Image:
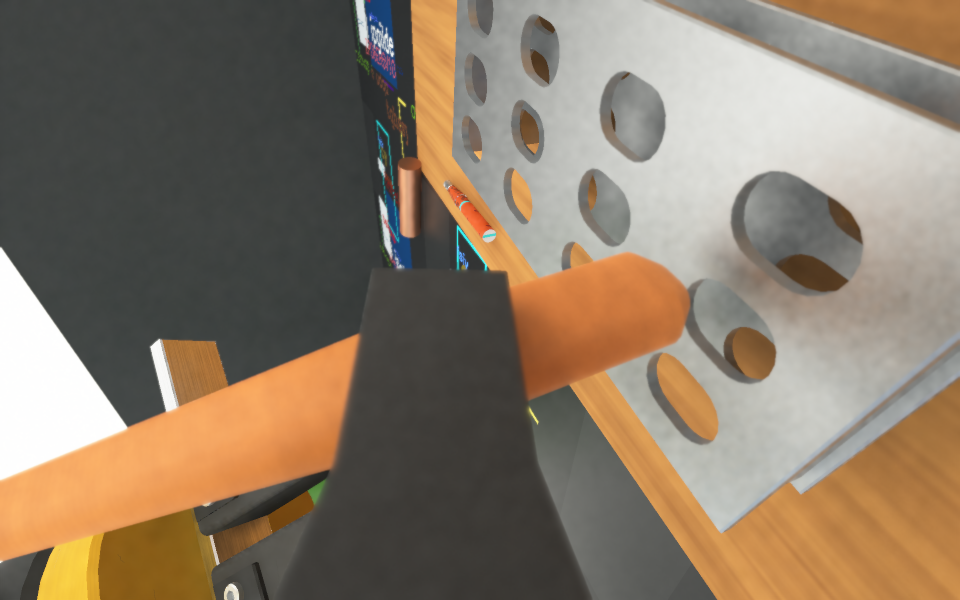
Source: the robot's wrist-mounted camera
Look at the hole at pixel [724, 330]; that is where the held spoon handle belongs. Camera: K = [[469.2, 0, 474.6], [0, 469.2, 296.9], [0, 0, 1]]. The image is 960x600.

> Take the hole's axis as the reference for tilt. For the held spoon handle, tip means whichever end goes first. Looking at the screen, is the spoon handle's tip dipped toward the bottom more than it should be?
No
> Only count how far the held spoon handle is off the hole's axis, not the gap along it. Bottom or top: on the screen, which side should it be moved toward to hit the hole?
bottom
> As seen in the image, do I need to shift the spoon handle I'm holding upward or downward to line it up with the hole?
downward
